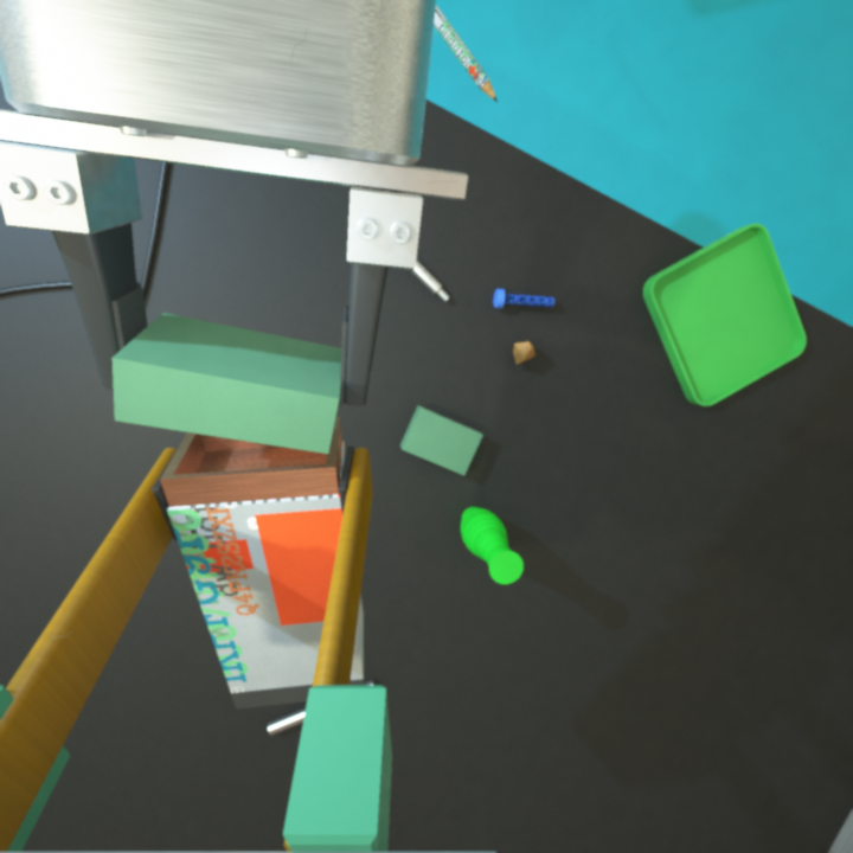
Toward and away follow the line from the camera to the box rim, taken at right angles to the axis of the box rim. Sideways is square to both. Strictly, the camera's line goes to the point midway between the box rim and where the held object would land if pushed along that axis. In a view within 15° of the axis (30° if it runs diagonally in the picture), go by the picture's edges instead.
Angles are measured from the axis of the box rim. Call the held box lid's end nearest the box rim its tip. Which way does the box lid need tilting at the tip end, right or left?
Right
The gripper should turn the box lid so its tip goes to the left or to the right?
So the tip goes to the right.
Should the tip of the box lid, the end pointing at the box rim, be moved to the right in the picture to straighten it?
Yes
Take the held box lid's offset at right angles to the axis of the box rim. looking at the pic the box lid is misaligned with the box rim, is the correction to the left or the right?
to the right
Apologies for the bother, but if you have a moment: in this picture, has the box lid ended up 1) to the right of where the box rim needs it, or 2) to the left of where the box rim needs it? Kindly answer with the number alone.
2
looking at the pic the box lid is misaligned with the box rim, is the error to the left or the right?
to the left
